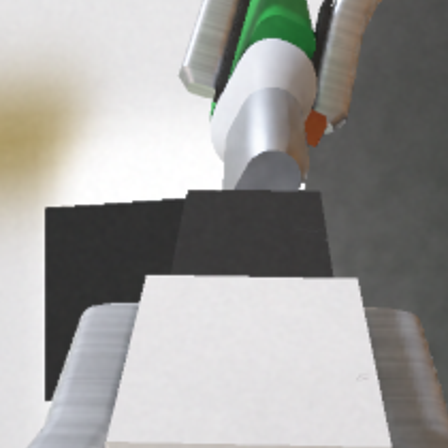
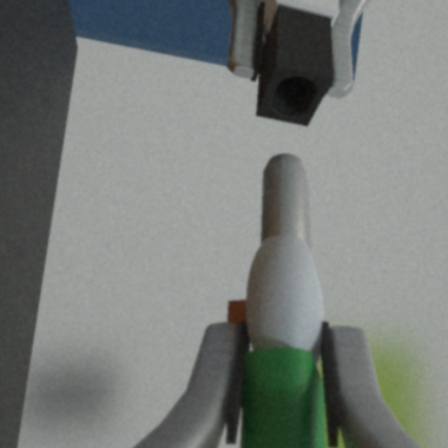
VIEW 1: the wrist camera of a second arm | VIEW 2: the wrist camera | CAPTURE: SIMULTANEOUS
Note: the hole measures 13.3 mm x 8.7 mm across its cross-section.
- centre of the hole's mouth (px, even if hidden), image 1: (252, 274)
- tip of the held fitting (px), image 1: (265, 189)
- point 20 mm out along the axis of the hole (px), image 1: (253, 193)
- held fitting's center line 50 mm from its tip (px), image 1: (261, 61)
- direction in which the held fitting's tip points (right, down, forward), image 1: [0.00, 0.22, -0.98]
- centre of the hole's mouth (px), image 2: (293, 98)
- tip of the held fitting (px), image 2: (286, 168)
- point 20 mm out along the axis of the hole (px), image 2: (291, 173)
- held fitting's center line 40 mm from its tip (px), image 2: (286, 379)
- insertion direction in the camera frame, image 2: [0.01, -0.82, 0.58]
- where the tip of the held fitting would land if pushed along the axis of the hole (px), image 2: (288, 95)
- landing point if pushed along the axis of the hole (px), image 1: (266, 268)
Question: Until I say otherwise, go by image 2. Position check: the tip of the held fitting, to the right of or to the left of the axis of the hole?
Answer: left
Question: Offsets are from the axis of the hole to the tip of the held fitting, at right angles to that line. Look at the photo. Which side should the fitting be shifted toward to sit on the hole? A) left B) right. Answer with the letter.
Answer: B
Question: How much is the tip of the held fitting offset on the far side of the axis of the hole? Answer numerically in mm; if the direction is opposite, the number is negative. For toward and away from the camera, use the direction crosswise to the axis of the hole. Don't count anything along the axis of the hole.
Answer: -1.1
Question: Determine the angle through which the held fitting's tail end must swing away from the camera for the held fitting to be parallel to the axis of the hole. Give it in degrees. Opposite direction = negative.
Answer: 2
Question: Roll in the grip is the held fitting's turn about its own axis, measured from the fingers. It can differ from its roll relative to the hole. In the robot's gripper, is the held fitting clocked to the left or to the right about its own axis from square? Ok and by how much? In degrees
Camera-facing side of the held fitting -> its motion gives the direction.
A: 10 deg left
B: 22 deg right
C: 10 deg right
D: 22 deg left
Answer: A
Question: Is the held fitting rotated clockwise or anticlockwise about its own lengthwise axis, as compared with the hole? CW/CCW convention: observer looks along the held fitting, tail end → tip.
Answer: anticlockwise
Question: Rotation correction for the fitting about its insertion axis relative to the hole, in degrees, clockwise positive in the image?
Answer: +26
